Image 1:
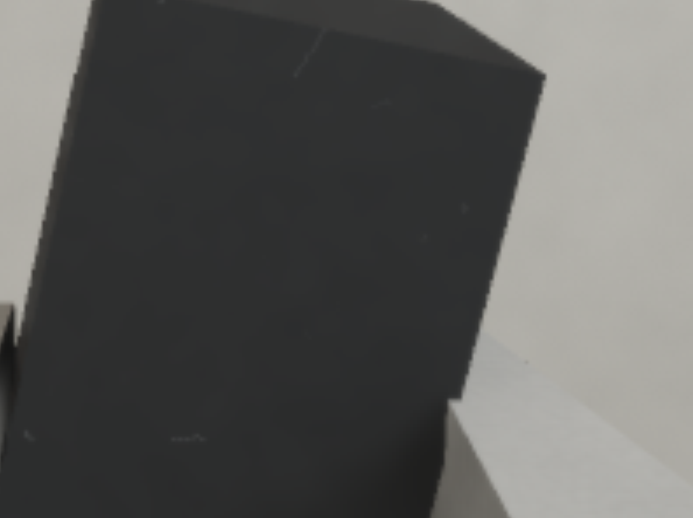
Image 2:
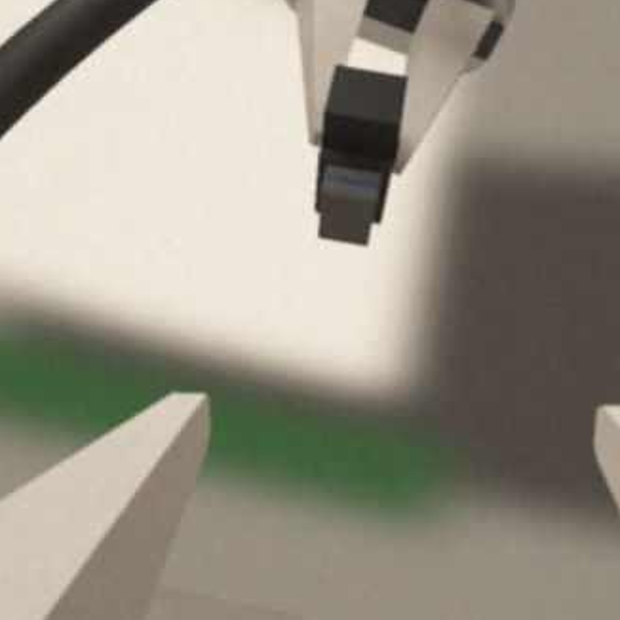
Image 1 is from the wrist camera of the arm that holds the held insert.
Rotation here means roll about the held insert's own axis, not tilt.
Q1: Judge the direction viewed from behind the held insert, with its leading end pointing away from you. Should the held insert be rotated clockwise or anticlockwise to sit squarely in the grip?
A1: Anticlockwise

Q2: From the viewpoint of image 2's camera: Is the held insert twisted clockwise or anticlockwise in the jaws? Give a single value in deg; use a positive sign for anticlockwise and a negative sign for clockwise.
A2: 11
